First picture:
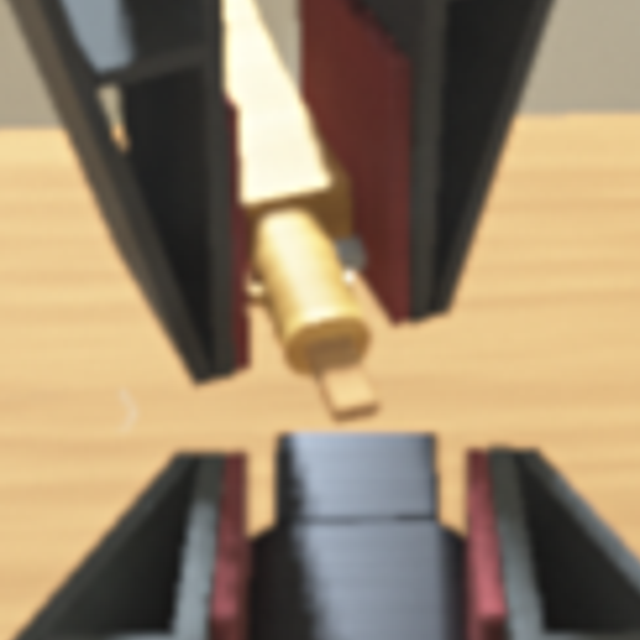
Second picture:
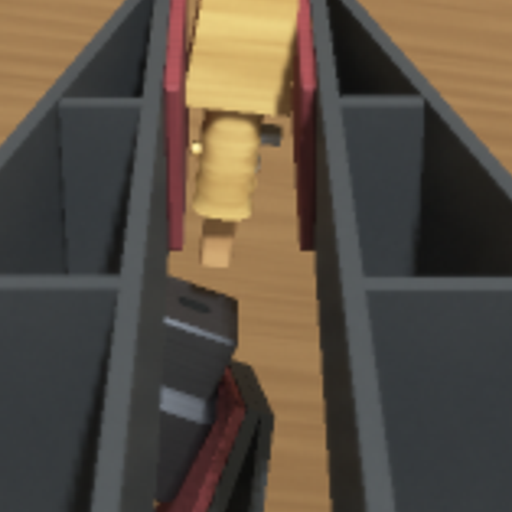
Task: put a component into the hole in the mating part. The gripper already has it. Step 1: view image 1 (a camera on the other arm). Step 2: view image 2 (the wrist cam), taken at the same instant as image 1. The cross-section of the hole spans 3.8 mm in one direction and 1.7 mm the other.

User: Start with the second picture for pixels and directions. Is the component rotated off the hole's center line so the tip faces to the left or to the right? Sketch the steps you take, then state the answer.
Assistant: Tip at (214,263)
30 mm back along its center line: (246,11)
If it were straight, that would be at (327,31)
The difference has a component of 81.2 px to the left
At about 10.06 px/mm, that's 81.2 / 10.06 = 8.1 mm
Its rear end leans asin(8.1 / 30) = 16° that way, so its tip points to the right
Answer: Right
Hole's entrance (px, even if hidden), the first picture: (356,473)
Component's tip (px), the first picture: (356,412)
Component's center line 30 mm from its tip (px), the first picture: (245,156)
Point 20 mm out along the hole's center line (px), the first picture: (354,277)
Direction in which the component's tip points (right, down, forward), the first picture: [0.24, 0.68, -0.70]
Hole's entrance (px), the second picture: (194,305)
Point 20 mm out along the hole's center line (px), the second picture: (265,158)
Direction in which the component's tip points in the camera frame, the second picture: [-0.09, 0.90, 0.43]
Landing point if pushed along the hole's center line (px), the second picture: (194,305)
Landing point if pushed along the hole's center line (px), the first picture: (357,473)
